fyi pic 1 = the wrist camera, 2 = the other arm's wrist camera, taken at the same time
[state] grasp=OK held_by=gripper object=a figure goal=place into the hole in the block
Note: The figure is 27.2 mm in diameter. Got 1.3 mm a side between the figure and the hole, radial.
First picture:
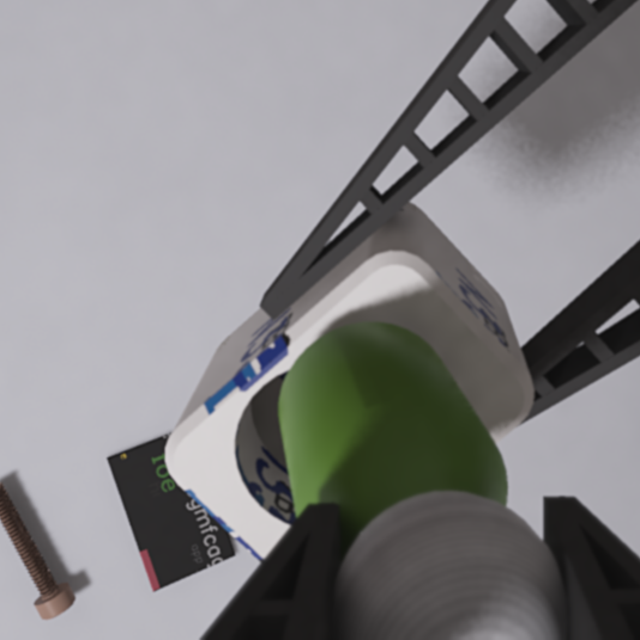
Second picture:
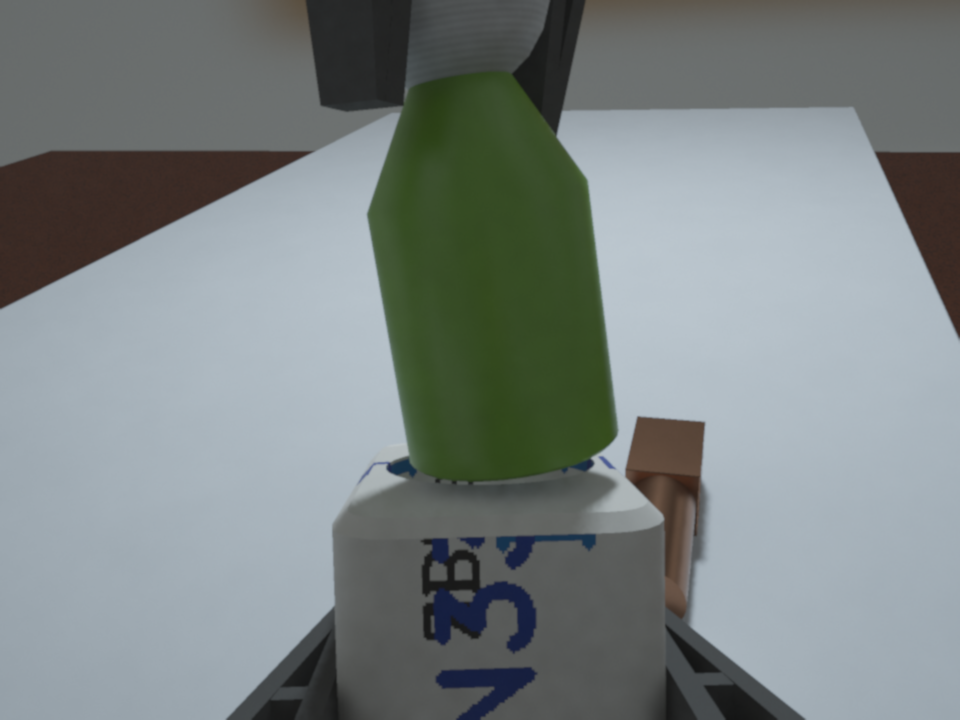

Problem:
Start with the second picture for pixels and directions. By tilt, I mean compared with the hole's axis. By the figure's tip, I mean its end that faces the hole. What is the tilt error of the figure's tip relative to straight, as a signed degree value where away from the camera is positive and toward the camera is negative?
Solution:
+8°
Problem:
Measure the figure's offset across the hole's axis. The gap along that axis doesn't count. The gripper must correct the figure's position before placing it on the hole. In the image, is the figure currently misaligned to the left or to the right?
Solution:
To the right
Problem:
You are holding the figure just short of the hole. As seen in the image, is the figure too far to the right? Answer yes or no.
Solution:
Yes
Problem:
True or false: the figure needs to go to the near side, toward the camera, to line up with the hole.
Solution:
False
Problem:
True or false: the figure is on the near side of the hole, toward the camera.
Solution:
True
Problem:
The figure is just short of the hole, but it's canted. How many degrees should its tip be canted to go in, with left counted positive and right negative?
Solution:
+7°
